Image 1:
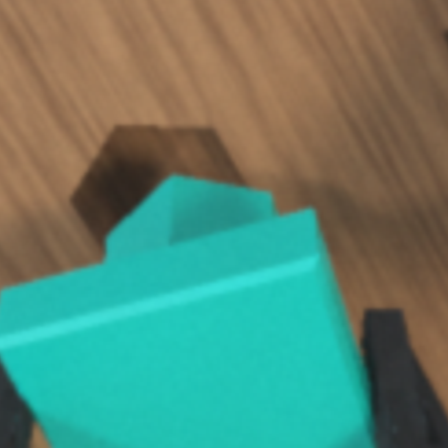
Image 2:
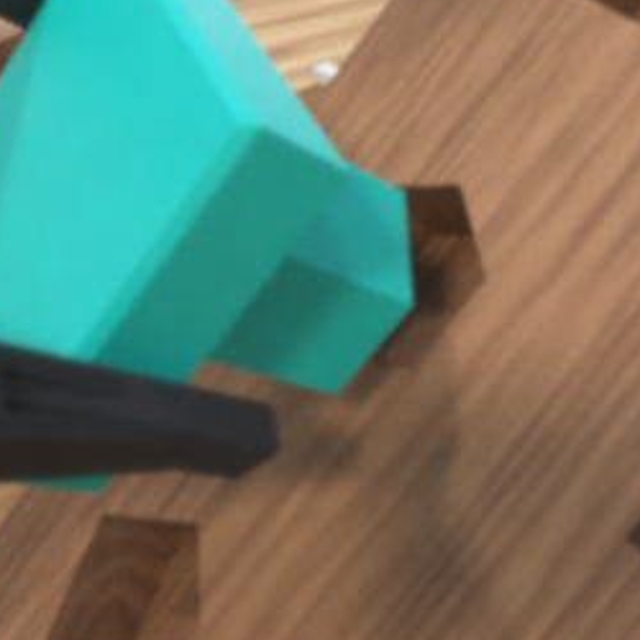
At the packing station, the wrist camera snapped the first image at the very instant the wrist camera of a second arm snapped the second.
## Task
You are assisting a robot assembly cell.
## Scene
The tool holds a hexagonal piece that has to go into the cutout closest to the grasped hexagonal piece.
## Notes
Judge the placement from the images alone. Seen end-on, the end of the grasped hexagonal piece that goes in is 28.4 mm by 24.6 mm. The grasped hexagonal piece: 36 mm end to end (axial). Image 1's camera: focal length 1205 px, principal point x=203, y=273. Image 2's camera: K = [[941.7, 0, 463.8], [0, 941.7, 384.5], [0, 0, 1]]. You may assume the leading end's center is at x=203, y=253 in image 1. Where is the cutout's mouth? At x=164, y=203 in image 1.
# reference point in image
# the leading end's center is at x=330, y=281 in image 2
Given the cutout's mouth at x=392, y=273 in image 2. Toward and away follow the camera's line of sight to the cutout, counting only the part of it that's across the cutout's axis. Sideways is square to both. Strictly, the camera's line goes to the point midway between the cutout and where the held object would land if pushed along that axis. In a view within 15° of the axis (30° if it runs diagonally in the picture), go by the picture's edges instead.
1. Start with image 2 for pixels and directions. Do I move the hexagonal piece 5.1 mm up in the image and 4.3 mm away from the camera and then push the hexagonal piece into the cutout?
No. Swing the hexagonal piece's rear end 8° up in the image and 4° towards the camera, pivoting on its leading end. Twist it 11° counterclockwise, as seen from its rear end. Then make that move, and slide it straight in.
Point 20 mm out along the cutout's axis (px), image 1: x=156, y=264
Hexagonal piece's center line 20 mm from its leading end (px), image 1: x=203, y=341
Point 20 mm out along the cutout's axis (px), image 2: x=296, y=209
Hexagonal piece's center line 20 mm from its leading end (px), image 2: x=193, y=228
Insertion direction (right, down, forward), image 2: [0.49, 0.28, 0.82]
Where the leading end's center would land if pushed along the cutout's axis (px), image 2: x=392, y=319
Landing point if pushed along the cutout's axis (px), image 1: x=205, y=213
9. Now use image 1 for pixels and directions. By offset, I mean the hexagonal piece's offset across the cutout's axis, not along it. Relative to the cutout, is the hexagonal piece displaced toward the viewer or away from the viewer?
Away from the viewer
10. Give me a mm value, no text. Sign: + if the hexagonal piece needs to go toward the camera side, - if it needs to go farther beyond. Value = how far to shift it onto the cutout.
1.0
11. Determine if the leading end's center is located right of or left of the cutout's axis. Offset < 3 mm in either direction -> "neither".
Right
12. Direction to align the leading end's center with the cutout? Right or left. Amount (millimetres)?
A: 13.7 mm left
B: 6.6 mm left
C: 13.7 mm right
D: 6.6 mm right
B
